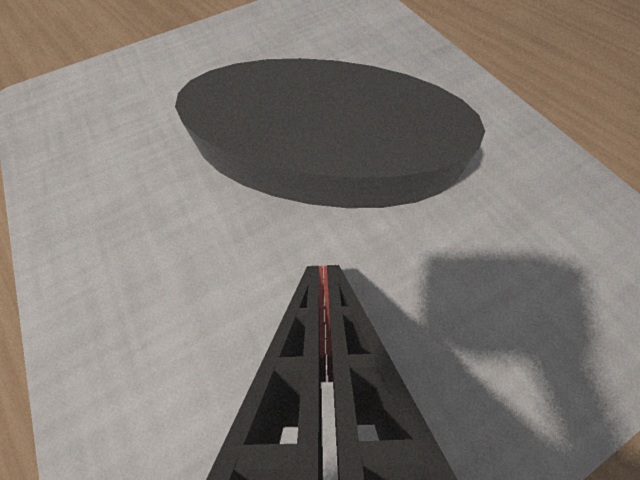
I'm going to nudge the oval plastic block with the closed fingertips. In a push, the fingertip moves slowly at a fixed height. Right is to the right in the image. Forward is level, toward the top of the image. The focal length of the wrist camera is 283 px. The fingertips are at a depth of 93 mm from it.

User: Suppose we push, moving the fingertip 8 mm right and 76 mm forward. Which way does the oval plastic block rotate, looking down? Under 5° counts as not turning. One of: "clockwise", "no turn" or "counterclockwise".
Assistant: counterclockwise

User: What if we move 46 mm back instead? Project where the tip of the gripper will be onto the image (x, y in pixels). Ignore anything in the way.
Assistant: (324, 445)
